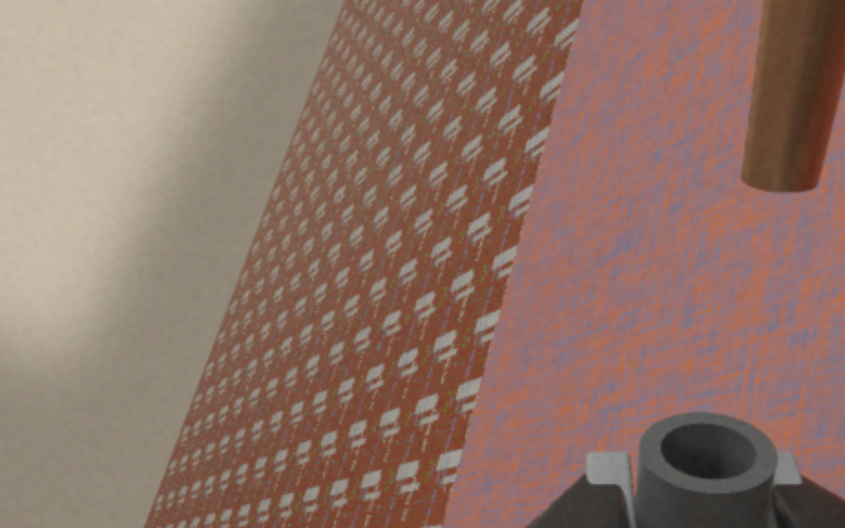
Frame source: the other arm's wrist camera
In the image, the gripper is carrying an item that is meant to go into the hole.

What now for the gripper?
Shift the item 1.9 mm to the left and 1.0 mm away from the viewer. Then guide it straight in.
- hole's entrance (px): x=708, y=450
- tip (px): x=779, y=180
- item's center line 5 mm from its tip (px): x=794, y=100
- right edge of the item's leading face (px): x=818, y=183
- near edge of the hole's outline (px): x=702, y=478
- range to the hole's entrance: 7.3 cm
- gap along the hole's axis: 24.5 mm
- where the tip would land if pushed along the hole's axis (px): x=727, y=459
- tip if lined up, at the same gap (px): x=753, y=173
